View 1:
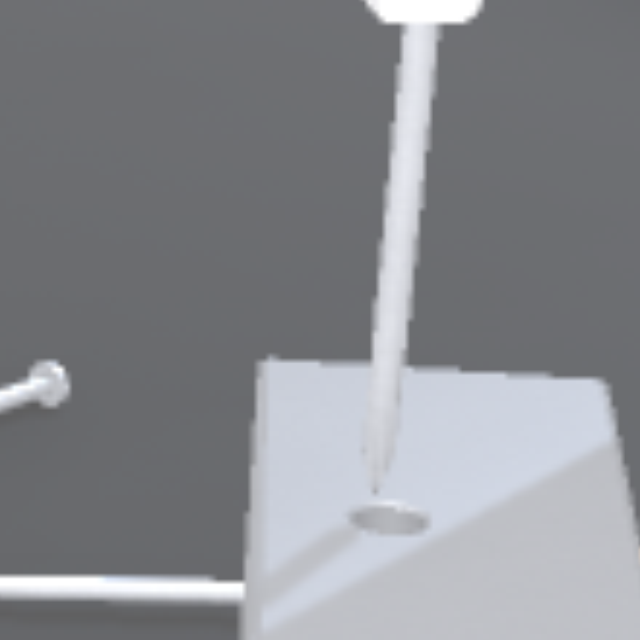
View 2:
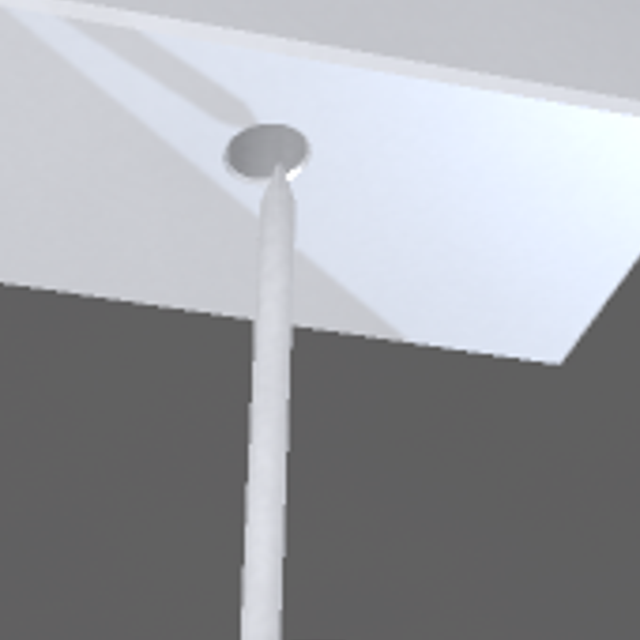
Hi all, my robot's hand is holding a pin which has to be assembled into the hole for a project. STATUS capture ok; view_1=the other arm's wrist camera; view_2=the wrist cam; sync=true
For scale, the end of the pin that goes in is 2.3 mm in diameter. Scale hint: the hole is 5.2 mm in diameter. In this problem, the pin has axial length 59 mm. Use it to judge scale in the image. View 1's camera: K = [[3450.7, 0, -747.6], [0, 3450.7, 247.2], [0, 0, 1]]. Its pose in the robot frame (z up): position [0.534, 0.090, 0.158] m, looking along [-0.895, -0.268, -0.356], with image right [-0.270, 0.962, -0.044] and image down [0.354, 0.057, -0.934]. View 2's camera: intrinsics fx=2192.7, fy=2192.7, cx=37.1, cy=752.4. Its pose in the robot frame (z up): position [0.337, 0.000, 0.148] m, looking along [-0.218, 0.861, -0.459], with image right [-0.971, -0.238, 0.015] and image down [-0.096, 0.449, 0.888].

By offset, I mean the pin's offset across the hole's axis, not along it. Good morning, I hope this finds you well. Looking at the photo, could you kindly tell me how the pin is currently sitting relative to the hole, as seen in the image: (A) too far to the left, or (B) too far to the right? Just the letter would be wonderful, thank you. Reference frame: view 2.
B
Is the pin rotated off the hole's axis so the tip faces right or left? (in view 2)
Right
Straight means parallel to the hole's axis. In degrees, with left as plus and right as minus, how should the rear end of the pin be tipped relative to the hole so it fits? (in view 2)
-5°
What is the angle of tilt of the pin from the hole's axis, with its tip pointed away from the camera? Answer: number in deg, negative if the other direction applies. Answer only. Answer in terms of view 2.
1
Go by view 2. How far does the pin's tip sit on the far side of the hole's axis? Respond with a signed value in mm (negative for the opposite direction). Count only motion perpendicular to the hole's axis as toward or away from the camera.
-1
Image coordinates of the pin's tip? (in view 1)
(374, 493)
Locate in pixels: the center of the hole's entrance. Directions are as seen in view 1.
(389, 518)
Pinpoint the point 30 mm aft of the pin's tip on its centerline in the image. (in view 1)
(412, 116)
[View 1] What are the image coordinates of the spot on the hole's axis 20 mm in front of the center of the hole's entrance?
(410, 261)
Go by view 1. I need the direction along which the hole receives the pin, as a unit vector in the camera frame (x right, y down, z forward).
[0.04, 0.93, 0.36]
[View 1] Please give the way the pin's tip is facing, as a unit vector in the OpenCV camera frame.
[0.06, 0.89, 0.44]
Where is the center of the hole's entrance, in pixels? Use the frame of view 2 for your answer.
(267, 155)
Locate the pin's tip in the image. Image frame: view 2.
(279, 164)
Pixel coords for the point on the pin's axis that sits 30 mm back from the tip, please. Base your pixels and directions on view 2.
(263, 551)
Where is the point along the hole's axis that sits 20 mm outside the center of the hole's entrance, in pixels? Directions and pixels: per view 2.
(287, 403)
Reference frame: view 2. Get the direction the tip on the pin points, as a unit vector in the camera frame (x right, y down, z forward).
[0.08, -0.88, 0.47]
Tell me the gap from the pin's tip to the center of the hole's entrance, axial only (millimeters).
2 mm
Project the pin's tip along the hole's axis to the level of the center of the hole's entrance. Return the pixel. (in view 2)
(277, 143)
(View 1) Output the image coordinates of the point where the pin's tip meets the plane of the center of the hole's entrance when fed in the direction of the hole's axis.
(372, 514)
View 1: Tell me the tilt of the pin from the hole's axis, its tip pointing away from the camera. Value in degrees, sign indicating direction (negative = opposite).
6
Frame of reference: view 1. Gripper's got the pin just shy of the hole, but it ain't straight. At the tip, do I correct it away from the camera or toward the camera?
Toward
